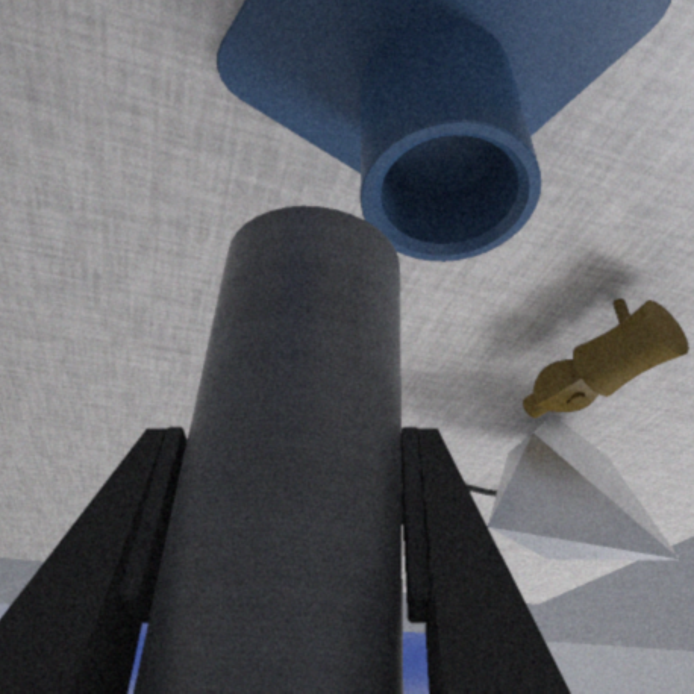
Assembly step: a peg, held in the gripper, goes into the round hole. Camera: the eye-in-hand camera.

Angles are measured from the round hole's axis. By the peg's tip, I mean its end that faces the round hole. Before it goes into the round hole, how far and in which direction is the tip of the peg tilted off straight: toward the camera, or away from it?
2° toward the camera

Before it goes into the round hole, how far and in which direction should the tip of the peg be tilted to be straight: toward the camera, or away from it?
2° away from the camera

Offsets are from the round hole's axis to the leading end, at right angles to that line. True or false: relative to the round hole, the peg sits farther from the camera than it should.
False

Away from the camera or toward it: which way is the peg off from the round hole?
toward

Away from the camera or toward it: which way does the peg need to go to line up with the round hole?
away

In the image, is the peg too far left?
Yes

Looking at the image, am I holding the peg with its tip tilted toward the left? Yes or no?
No
